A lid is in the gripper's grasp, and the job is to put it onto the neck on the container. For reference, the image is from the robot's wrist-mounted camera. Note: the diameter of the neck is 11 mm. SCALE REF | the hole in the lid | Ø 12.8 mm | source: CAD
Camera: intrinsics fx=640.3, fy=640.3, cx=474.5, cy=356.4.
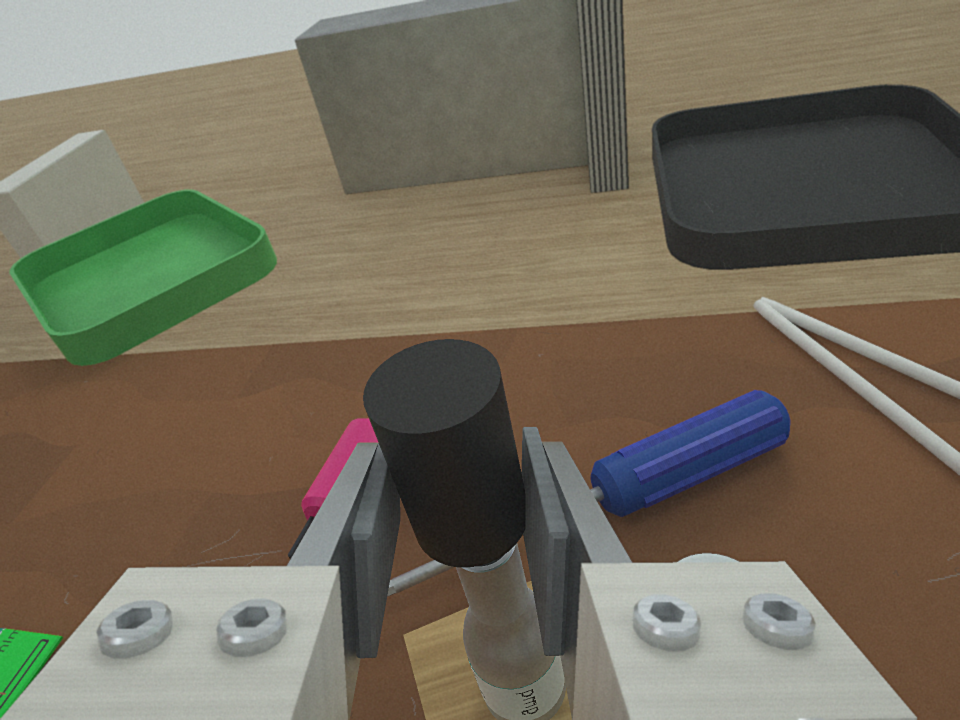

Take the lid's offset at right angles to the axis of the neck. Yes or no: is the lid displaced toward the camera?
Yes

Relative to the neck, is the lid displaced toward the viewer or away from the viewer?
Toward the viewer

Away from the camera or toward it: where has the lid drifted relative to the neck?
Toward it
